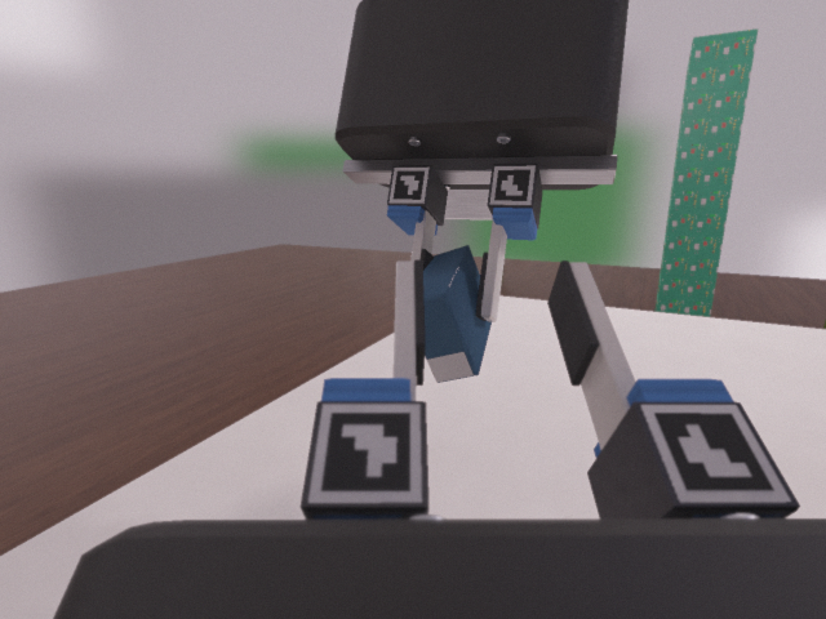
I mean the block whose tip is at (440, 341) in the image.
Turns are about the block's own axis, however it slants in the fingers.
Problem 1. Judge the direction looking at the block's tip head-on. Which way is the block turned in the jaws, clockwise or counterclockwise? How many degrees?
Counterclockwise, 19°
